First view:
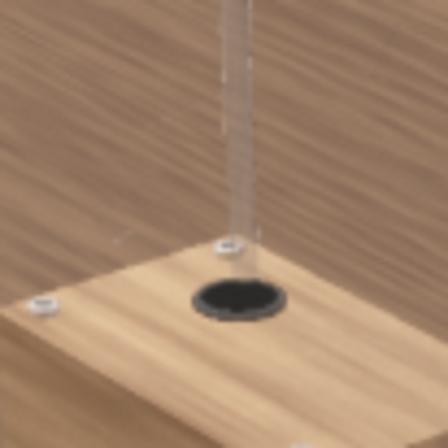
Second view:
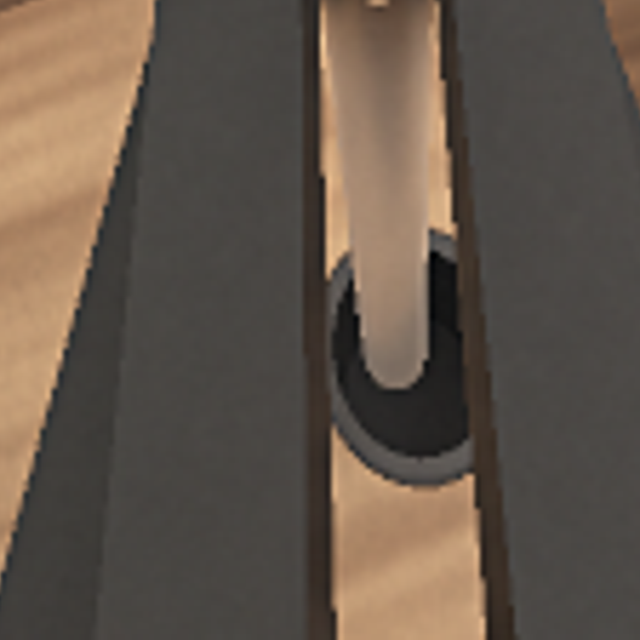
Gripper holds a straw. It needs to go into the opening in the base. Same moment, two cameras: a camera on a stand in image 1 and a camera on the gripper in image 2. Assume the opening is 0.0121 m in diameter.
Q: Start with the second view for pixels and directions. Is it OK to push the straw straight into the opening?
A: Yes. It's lined up and straight, so push it straight in.
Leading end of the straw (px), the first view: (245, 274)
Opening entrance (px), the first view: (239, 296)
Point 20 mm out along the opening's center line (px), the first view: (234, 174)
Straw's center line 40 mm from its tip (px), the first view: (235, 23)
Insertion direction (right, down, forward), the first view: [-0.02, 0.83, 0.55]
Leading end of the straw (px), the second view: (393, 349)
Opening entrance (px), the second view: (415, 348)
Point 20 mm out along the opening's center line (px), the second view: (414, 298)
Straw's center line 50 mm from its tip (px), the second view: (386, 190)
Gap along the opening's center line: 0.0042 m
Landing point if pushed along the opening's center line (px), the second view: (394, 358)
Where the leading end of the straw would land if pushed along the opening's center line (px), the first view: (246, 299)
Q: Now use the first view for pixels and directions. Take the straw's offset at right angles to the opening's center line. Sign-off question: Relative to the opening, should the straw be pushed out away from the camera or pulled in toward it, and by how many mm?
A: Out away from the camera, 1.3 mm
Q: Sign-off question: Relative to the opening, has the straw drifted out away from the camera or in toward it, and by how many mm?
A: In toward the camera, 1.3 mm
